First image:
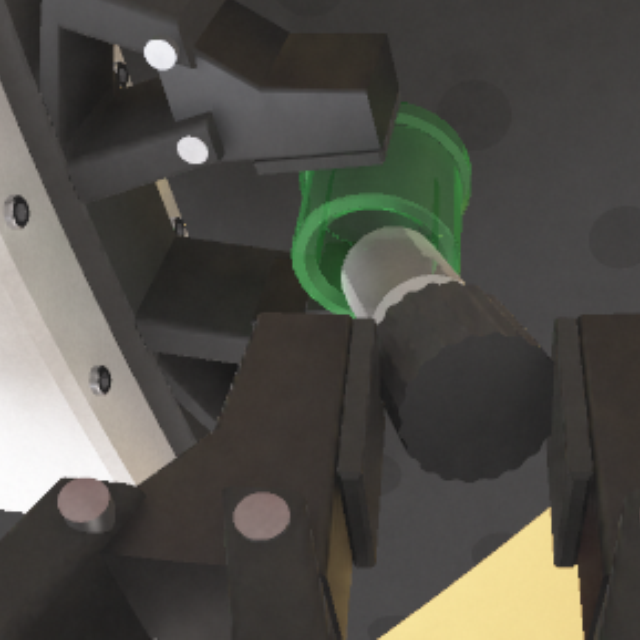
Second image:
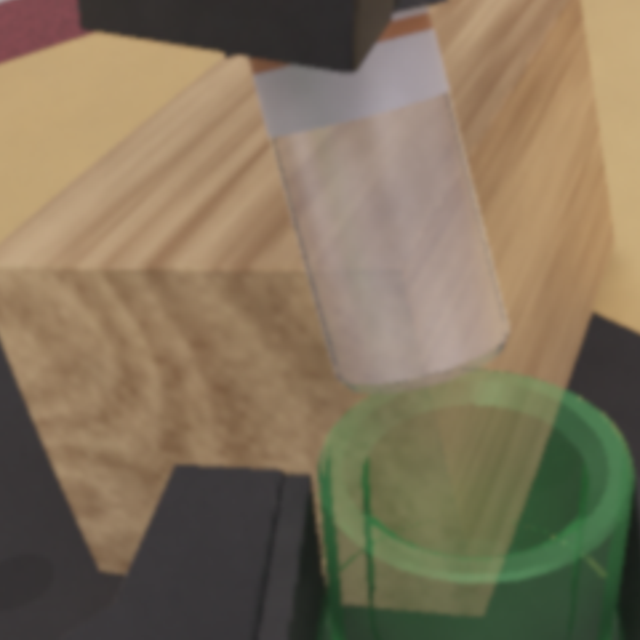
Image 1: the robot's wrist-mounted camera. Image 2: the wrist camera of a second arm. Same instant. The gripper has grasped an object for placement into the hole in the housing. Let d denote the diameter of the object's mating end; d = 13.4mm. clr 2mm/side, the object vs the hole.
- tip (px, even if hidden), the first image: [389, 272]
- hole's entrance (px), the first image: [375, 264]
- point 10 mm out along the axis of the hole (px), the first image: [370, 311]
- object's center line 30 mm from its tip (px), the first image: [454, 368]
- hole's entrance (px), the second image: [475, 462]
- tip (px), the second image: [425, 363]
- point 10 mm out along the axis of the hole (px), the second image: [478, 358]
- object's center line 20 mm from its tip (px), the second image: [356, 103]
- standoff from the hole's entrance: 6.9 mm
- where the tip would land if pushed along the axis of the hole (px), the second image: [425, 433]
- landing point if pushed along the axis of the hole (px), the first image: [392, 239]
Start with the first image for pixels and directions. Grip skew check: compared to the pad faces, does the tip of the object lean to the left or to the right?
left
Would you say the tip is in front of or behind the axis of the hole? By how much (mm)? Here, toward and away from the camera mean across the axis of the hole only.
in front, 4.7 mm
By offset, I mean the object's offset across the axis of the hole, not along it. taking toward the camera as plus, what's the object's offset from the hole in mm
+4.7 mm
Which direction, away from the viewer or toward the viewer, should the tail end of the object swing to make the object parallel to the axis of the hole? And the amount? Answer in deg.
away, 21°
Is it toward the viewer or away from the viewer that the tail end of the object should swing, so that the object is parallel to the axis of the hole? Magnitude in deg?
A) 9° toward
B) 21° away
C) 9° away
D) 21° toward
B
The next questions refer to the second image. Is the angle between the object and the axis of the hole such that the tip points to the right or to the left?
right
